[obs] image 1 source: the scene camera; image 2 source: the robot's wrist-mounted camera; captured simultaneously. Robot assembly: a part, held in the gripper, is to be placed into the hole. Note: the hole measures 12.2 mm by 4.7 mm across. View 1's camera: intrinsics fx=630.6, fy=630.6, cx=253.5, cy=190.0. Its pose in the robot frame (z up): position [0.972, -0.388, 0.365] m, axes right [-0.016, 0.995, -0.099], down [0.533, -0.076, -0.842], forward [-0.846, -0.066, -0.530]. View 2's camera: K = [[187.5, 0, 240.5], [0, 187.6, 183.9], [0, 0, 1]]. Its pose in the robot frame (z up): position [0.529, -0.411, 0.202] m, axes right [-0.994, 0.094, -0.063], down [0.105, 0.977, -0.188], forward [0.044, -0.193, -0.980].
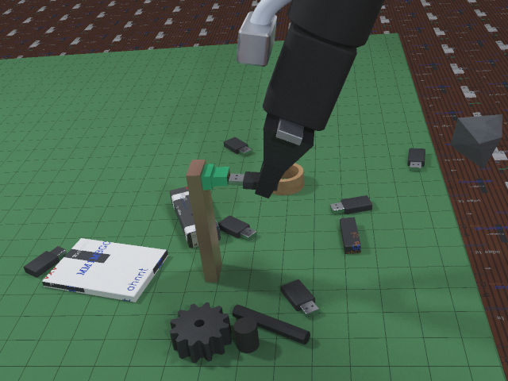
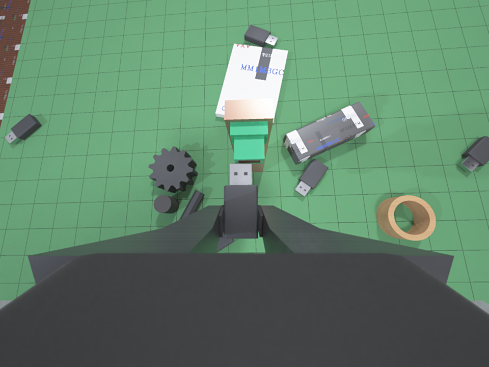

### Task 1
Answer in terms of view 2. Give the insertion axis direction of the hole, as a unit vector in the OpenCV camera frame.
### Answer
[0.00, -0.98, 0.19]
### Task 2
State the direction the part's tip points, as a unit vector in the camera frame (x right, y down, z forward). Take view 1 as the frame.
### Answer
[-0.99, -0.06, 0.09]
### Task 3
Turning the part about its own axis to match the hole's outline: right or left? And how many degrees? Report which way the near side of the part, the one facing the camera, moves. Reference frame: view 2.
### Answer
4° left
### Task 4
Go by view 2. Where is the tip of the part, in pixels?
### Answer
(240, 164)
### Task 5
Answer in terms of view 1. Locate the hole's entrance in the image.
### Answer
(228, 176)
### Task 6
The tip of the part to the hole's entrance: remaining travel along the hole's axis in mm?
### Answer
1.4 mm
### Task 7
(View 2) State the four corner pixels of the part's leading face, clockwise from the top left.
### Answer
(229, 163), (251, 163), (251, 164), (230, 164)
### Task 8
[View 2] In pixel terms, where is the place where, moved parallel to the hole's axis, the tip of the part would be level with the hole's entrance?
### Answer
(240, 161)
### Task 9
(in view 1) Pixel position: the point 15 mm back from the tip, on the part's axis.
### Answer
(247, 180)
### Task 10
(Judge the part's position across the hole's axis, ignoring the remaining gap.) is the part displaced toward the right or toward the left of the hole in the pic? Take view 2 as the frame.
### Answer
toward the left
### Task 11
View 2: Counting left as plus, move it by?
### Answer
-4.8 mm
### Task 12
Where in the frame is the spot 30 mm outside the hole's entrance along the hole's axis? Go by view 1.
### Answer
(264, 175)
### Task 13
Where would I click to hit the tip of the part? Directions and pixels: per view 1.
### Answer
(229, 179)
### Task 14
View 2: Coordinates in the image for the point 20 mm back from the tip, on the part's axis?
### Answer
(240, 200)
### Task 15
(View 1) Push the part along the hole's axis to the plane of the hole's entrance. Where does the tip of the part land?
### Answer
(227, 179)
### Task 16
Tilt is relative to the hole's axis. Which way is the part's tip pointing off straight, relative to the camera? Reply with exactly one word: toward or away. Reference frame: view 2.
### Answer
toward
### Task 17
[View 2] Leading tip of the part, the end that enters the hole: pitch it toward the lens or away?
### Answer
Away
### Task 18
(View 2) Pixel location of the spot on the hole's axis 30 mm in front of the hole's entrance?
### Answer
(249, 216)
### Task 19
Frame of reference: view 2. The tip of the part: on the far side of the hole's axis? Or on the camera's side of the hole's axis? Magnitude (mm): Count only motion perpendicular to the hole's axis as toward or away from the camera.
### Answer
0.1 mm to the far side
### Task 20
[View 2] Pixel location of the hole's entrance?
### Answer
(249, 161)
